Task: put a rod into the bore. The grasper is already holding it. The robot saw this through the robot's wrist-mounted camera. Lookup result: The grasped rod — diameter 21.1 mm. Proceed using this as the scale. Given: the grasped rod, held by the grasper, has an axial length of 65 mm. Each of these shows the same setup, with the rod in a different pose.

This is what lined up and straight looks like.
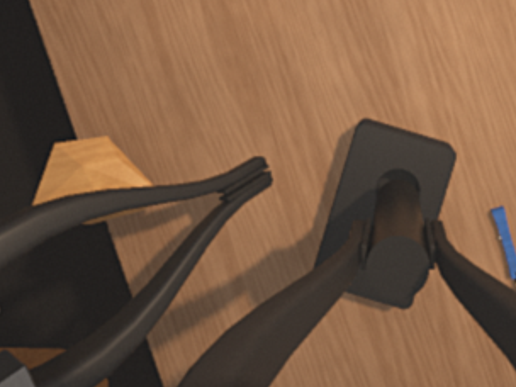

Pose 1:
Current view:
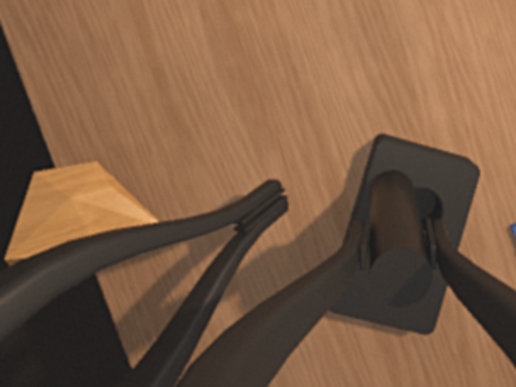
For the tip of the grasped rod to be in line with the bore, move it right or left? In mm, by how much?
10 mm right
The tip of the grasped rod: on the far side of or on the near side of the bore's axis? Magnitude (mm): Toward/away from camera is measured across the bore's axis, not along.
15 mm to the near side
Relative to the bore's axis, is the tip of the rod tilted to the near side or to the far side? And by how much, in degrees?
6.5 degrees to the near side
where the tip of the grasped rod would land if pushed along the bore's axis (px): (391, 188)
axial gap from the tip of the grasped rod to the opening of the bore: 3 mm

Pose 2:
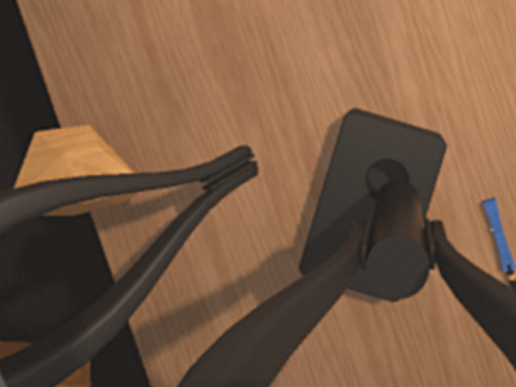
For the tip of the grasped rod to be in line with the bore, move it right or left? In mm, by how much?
6 mm left
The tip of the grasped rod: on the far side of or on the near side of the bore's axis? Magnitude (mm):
6 mm to the far side
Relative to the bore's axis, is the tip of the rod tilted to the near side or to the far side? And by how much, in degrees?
0.0 degrees
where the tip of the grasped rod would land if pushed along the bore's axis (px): (397, 193)
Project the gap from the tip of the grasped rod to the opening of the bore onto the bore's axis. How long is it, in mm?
Can't tell exactly from this far: roughly 7 to 30 mm. A closer look would settle it.

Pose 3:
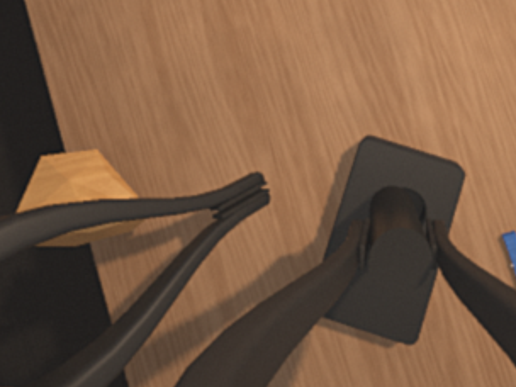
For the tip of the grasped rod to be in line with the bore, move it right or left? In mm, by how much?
6 mm right
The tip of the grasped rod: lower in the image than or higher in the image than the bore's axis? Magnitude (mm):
3 mm higher
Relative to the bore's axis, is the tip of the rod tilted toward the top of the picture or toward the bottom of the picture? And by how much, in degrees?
0.0 degrees
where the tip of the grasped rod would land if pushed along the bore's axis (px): (391, 206)
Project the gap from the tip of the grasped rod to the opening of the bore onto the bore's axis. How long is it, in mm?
Can't tell exactly from this far: roughly 0 to 21 mm. A closer look would settle it.

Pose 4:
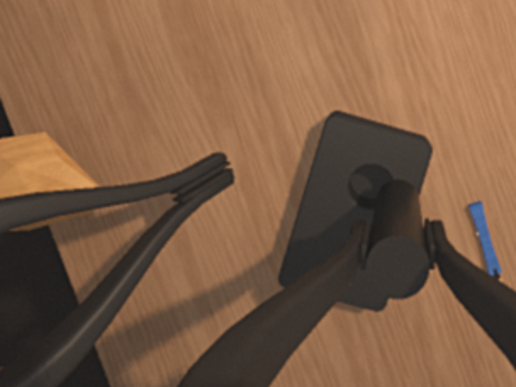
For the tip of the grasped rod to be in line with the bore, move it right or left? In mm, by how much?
13 mm left
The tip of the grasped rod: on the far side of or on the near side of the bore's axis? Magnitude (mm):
7 mm to the far side
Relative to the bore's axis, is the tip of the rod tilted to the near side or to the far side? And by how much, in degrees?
1.1 degrees to the far side
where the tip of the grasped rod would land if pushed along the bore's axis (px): (397, 198)
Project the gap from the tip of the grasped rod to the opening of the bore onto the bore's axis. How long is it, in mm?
Can't tell exactly from this far: roughly 0 to 22 mm. A closer look would settle it.

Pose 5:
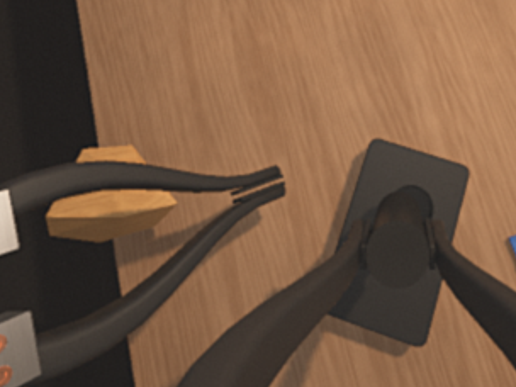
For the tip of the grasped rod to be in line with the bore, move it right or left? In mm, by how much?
6 mm right
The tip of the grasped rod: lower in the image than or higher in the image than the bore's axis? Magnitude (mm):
1 mm lower
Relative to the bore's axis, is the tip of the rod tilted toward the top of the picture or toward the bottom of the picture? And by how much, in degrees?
5.4 degrees up
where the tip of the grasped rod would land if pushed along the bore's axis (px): (399, 211)
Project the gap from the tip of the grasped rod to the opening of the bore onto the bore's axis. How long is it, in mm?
Can't tell exactly when looking along the axis: roughly 8 to 32 mm. A look from the side would help.

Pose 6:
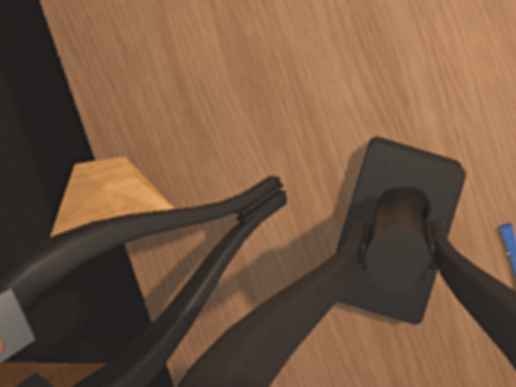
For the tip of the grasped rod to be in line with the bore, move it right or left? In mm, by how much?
6 mm right
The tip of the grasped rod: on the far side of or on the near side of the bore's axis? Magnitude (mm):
7 mm to the near side
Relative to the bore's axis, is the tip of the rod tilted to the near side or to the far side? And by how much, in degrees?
6.0 degrees to the far side
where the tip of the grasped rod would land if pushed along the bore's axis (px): (397, 195)
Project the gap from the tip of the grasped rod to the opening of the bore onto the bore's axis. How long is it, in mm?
Can't tell exactly from this far: roughly 16 to 41 mm. A closer look would settle it.

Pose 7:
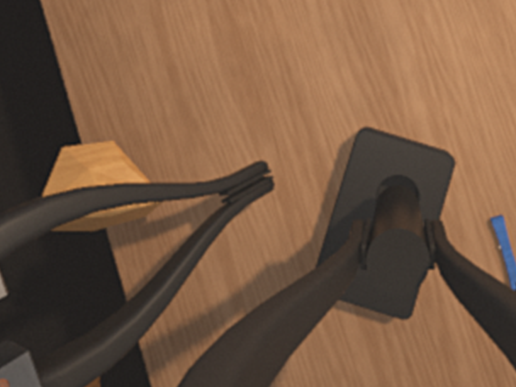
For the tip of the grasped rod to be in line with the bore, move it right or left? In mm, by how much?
0 mm
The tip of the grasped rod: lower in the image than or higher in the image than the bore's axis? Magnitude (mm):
0 mm
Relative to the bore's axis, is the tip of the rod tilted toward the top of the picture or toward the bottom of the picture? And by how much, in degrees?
0.1 degrees down
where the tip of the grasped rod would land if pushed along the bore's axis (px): (397, 197)
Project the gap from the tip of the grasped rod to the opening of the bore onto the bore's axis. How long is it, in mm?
Can't tell exactly when looking along the axis: roughly 14 to 38 mm. A look from the side would help.
